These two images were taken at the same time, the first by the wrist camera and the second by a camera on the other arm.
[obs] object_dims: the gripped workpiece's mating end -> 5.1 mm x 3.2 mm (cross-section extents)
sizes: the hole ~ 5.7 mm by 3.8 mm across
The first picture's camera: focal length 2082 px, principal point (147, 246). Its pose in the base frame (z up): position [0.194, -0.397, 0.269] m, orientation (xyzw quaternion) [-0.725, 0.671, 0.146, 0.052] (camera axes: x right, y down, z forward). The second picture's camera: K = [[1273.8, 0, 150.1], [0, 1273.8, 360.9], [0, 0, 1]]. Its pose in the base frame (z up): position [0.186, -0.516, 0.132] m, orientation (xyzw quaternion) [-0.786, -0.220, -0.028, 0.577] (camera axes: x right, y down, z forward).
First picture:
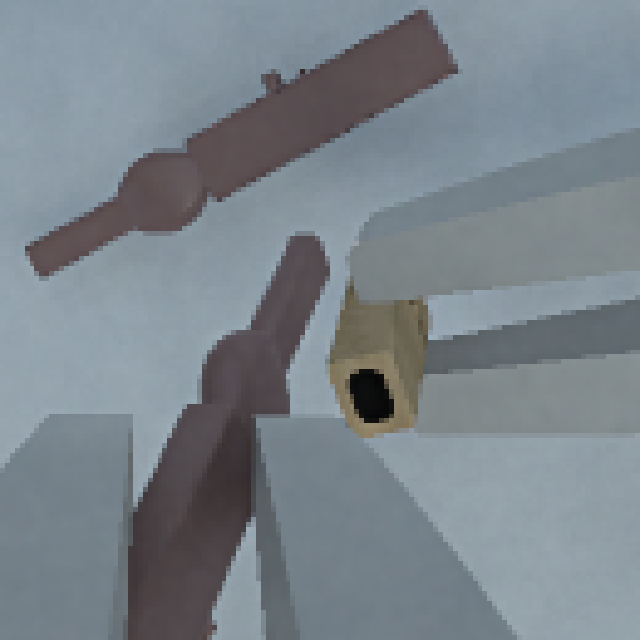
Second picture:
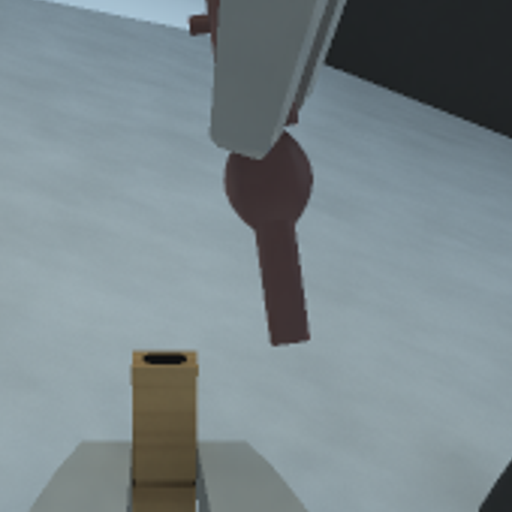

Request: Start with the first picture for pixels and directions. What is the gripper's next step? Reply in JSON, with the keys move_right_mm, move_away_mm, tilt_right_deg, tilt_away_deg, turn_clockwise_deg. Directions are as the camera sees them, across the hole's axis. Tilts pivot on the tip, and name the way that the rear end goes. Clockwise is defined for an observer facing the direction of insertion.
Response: {"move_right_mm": 8.5, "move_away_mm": 13.8, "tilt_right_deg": 6, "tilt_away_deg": -13, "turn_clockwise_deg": -3}
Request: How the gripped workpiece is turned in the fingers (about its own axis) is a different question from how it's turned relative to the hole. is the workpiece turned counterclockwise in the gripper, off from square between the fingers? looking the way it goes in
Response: yes
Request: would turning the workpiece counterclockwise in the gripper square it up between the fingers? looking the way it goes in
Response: no
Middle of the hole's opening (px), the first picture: (370, 396)
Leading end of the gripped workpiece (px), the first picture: (310, 255)
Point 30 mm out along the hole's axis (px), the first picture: (336, 568)
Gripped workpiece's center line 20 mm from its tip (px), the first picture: (248, 392)
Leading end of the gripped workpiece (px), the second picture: (290, 342)
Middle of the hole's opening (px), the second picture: (164, 358)
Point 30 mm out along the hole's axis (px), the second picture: (165, 125)
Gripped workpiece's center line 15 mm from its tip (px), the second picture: (274, 226)
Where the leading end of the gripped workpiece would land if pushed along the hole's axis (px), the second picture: (289, 357)
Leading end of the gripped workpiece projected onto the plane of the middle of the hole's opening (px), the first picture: (313, 246)
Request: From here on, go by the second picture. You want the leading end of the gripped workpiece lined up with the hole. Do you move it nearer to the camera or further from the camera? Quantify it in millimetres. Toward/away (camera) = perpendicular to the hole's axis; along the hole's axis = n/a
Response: 1.6 mm nearer
